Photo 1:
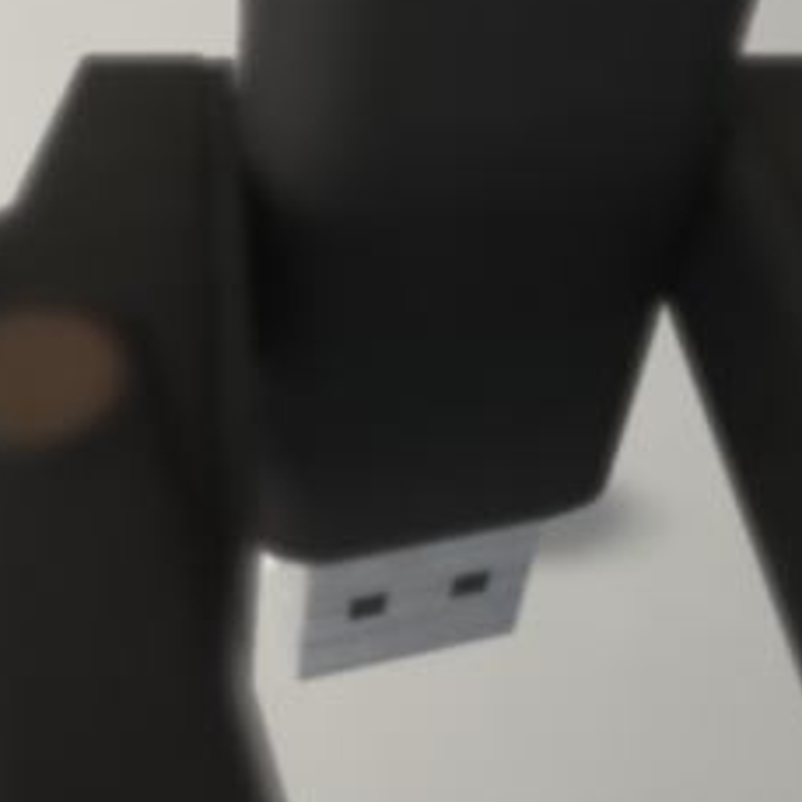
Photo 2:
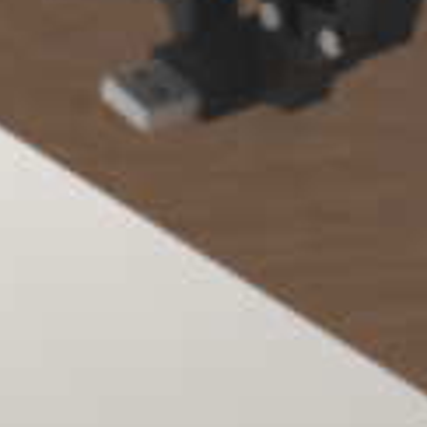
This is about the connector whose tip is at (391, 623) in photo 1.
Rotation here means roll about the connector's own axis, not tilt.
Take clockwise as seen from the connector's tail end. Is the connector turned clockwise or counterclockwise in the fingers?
Counterclockwise
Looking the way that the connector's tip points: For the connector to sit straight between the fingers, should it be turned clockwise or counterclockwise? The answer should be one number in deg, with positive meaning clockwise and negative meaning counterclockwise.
14
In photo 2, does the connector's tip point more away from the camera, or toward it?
Toward
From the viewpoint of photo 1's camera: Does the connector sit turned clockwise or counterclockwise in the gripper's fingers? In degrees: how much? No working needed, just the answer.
Counterclockwise, 14°
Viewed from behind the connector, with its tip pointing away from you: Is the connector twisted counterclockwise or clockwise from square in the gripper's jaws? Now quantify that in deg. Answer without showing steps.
Counterclockwise, 14°
